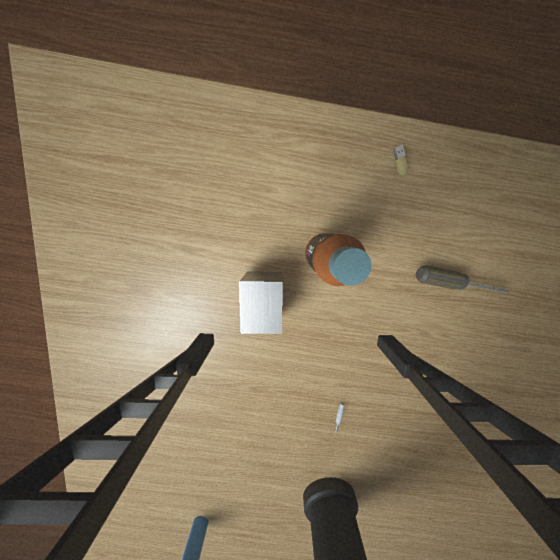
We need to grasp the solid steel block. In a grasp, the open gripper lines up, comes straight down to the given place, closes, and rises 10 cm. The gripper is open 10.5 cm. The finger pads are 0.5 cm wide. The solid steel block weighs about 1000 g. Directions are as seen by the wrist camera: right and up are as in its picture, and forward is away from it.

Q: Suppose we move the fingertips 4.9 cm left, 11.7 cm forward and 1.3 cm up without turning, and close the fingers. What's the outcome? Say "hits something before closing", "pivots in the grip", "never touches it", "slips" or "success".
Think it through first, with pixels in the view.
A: Open fingertips: (205, 300) and (291, 301)
Their height above the table: 1.7 cm
Way in: clear.
The fingers overlap it by 3.4 cm from their tips.
Width at the pads: 4.4 cm
Once gripped, the pads press on it head-on.
Weight: about 1000 g
Center of mass: (263, 300), 0.4 cm horizontally from the middle of where it's gripped
The pads can hold that.
Answer: success
